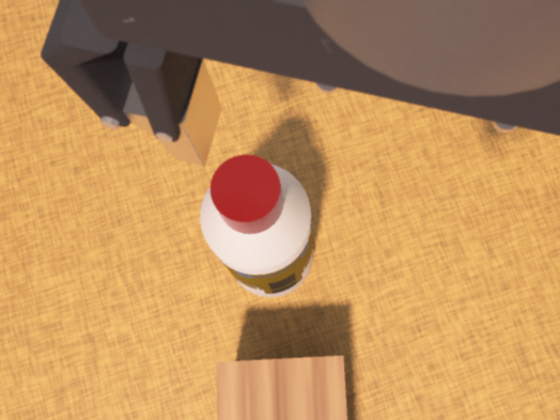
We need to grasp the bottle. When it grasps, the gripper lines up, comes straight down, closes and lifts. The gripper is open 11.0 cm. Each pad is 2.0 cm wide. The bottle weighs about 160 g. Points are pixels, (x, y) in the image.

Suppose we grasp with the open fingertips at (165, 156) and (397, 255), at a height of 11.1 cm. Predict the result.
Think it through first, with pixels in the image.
Way in: clear.
The fingers overlap it by 2.3 cm from their tips.
Width at the pads: 3.3 cm
Once gripped, the pads press on it about 20° from head-on.
Weight: about 160 g
Center of mass: (262, 233), 0.5 cm horizontally from the middle of where it's gripped
The pads can hold that.
Answer: It's held firmly, and lifts cleanly.
